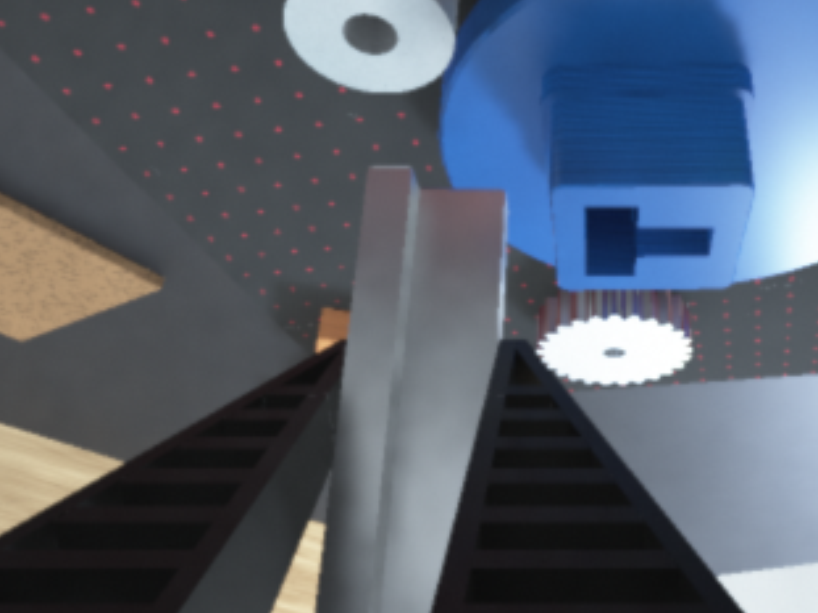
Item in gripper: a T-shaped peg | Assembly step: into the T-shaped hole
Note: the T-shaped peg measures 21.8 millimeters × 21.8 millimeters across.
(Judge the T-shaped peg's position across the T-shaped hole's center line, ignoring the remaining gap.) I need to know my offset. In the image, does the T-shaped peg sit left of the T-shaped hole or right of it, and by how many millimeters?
Left of it, 37.7 mm
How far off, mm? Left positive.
37.7 mm
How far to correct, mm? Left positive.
-37.7 mm
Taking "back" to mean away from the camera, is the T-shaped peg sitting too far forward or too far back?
too far forward
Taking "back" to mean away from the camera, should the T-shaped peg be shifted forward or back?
back
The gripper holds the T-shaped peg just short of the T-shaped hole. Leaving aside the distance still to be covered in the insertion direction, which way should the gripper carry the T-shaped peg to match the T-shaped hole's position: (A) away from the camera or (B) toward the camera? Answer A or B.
A
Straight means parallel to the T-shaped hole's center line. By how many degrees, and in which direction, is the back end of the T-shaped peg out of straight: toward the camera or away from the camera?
8°, away from the camera
